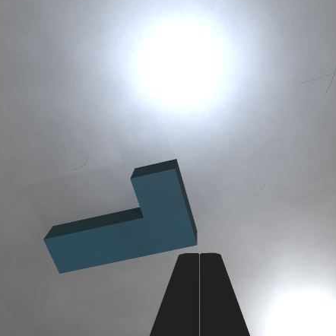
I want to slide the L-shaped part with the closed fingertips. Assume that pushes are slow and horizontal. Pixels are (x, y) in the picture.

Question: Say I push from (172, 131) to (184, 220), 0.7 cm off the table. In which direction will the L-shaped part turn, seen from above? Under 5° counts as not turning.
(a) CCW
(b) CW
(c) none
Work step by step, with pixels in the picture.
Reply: In the picture, it goes mostly down.
The center of mass is at (131, 225).
The push's line passes right of the center of mass.
Pushing down, right of the center of mass, turns it clockwise.
Answer: b
